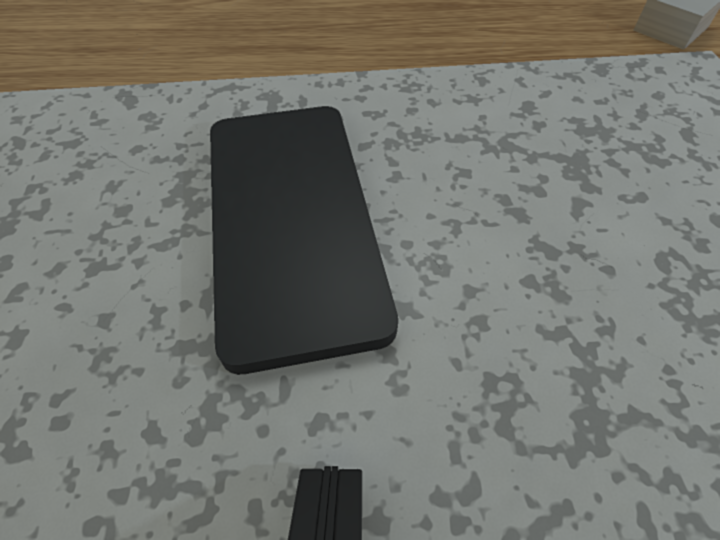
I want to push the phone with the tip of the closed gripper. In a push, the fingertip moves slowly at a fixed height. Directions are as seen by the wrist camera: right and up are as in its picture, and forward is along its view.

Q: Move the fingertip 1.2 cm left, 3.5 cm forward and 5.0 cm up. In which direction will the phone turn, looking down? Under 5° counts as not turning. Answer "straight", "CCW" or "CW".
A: straight
